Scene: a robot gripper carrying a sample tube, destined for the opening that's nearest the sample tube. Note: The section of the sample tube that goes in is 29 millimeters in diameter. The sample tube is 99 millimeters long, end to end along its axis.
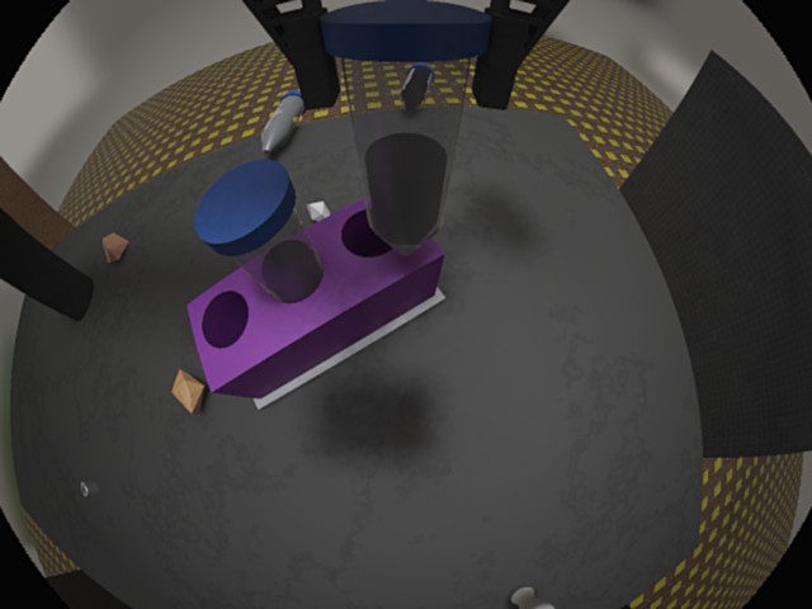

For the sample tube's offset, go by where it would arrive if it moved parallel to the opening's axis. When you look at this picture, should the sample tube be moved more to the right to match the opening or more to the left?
left
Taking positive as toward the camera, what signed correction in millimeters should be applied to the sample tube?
-13.0 mm
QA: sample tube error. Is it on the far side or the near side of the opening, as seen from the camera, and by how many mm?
Near side, 13.0 mm
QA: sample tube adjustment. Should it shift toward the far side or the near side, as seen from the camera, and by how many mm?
Far side, 13.0 mm
